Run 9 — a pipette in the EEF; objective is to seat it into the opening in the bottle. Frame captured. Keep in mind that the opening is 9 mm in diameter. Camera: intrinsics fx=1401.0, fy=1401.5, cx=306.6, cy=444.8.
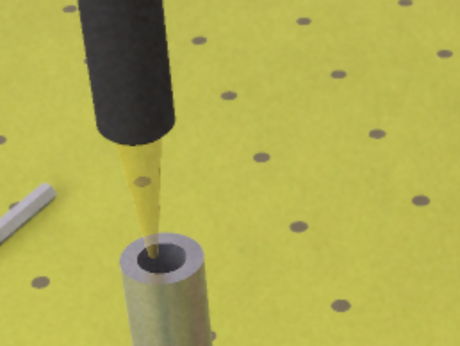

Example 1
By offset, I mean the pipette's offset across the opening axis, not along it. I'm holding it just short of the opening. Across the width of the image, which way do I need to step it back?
To the right.
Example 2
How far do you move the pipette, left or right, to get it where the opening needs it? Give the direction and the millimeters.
1.4 mm right
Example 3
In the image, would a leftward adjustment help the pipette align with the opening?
No
